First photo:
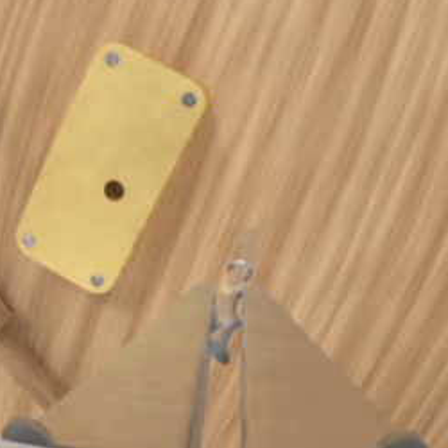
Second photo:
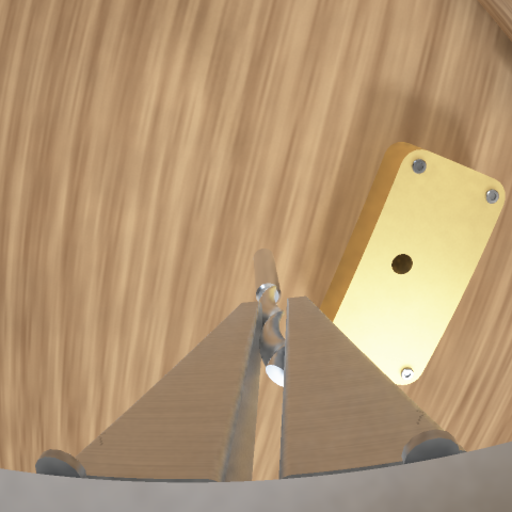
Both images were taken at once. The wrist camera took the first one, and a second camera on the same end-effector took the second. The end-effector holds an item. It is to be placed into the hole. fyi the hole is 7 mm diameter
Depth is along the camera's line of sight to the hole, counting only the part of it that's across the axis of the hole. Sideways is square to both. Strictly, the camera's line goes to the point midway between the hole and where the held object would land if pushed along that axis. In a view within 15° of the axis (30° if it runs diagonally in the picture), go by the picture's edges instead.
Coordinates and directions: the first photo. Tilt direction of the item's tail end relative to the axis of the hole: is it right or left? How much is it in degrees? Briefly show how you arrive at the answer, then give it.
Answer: Leading end at (248, 235)
50 mm back along its center line: (229, 309)
If it were straight, that would be at (251, 310)
The difference has a component of 19.6 px left
At about 4.88 px/mm, that's 19.6 / 4.88 = 4.0 mm
Its tail end leans asin(4.0 / 50) = 5° that way, so its leading end points right
Answer: Left, 5°
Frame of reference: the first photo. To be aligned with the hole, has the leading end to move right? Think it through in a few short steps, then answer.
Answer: Leading end at (248, 235), hole at (114, 190)
Gap along the axis ≈ 8.7 mm
Pushed straight in, it lands at (248, 227)
Its miss has a component of 137.4 px right
Scale that way ≈ 3.18 px/mm
Offset = 137.4 / 3.18 = 43.2 mm
Answer: No
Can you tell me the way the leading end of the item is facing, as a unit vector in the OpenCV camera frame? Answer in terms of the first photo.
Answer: [0.11, -0.15, 0.98]
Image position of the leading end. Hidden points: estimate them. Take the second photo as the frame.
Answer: (263, 257)
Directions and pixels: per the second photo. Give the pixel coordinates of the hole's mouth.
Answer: (402, 264)
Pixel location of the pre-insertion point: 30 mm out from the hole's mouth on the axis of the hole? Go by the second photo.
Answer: (426, 301)
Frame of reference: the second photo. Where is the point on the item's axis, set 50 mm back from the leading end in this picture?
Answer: (273, 333)
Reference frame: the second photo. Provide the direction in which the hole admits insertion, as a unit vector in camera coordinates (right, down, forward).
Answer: [0.02, -0.16, 0.99]
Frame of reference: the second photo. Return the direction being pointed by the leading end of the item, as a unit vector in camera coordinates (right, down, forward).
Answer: [-0.07, -0.14, 0.99]
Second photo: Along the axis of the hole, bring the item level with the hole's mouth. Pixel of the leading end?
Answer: (265, 248)
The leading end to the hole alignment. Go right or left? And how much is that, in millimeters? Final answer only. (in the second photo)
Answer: Right, 40.5 mm
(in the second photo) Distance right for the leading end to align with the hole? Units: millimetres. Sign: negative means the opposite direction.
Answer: +40.5
